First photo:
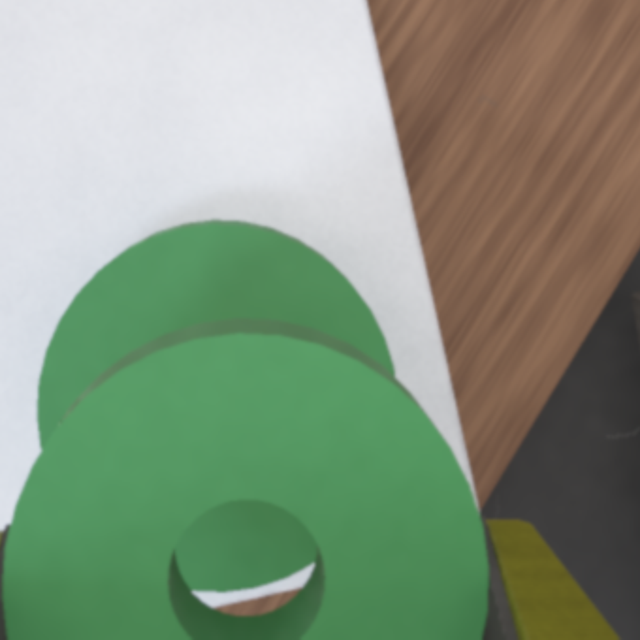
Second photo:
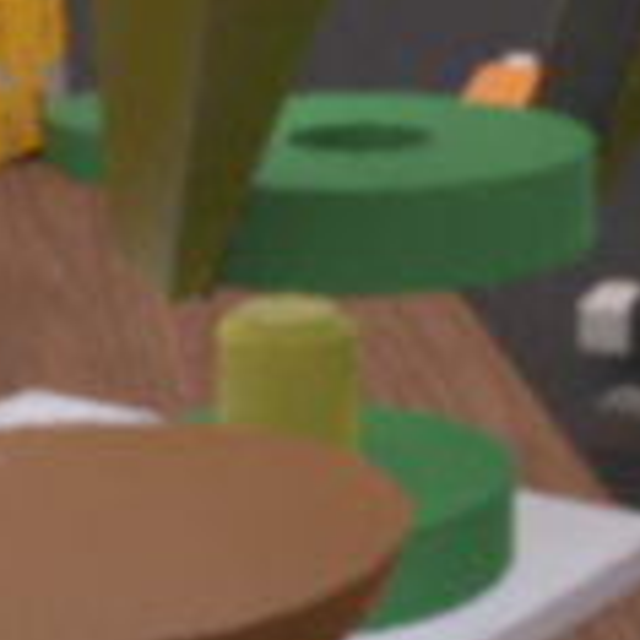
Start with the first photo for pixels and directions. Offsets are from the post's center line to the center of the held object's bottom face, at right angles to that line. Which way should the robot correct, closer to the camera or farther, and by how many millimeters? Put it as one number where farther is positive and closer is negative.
-8 mm

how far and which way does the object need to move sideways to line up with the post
4 mm left

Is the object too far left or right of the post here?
right
